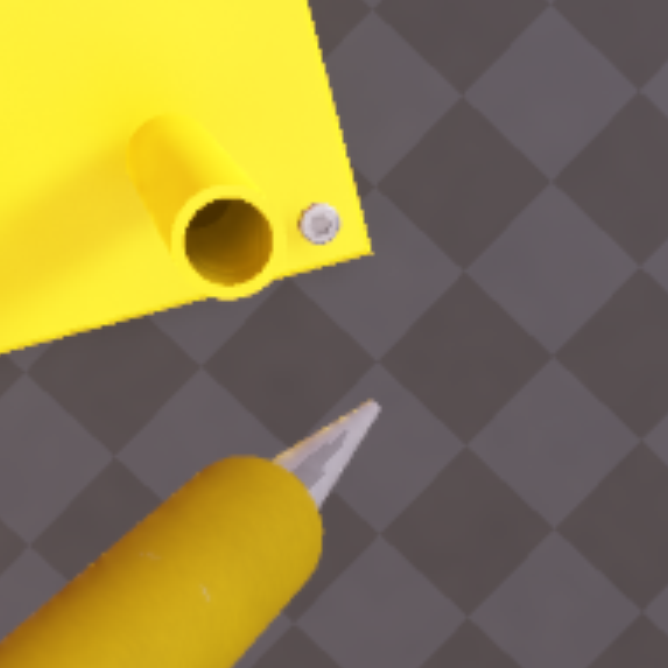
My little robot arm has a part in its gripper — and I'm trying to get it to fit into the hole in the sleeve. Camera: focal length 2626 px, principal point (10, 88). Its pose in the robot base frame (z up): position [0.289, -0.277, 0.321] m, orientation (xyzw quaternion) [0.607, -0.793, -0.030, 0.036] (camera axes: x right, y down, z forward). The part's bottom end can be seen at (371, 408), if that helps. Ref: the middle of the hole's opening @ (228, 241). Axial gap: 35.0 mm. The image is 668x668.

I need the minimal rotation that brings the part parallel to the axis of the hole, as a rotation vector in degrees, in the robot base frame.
[21, -5, 0]
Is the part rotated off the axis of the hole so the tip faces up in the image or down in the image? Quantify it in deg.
up, 0.8 degrees
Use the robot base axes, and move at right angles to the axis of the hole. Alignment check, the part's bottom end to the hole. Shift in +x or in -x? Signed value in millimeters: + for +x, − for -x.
+10.6
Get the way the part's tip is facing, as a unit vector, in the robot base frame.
[-0.08, -0.35, -0.93]
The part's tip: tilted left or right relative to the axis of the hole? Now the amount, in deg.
right, 21.3 degrees
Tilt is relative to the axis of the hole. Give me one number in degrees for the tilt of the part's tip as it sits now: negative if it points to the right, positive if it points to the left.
-21.3°
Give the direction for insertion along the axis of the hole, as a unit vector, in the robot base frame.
[0.00, 0.00, -1.00]
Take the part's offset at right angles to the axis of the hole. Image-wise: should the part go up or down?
Up
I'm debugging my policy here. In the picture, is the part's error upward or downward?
Downward
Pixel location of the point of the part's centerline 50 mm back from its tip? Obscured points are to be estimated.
(206, 571)
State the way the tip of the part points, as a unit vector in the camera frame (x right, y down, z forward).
[0.34, -0.10, 0.93]
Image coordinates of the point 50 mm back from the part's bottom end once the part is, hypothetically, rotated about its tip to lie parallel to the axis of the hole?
(494, 573)
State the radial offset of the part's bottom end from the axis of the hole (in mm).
12.1 mm
